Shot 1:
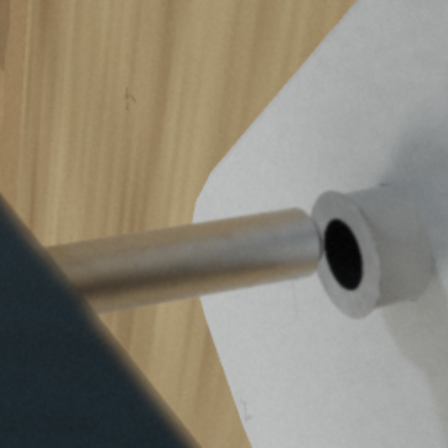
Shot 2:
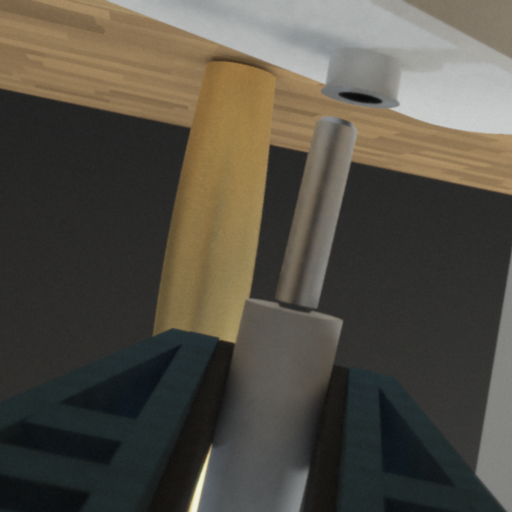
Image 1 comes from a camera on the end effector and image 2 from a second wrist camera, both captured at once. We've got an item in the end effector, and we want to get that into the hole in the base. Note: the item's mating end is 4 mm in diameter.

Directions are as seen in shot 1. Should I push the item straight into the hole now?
No. Tilt the item's tail end 3° down in the image and 2° farther from the camera, pivoting on its tip. Move the item 1.2 mm down in the image and 1.3 mm farther from the camera. Then slide it straight in.
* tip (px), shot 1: (310, 240)
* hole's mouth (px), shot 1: (343, 254)
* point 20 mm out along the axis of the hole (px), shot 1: (19, 330)
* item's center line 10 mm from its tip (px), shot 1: (150, 267)
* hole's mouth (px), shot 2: (360, 97)
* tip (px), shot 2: (338, 120)
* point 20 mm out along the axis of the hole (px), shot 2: (325, 308)
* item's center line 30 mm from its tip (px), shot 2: (265, 436)
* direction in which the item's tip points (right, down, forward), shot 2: [0.22, -0.97, 0.01]
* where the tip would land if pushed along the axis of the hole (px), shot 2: (342, 93)
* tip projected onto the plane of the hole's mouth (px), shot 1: (349, 231)
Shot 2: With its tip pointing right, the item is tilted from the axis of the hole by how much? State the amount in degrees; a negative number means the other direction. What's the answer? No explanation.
4
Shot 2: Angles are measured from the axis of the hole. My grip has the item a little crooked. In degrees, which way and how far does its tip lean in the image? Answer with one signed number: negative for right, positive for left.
-4°
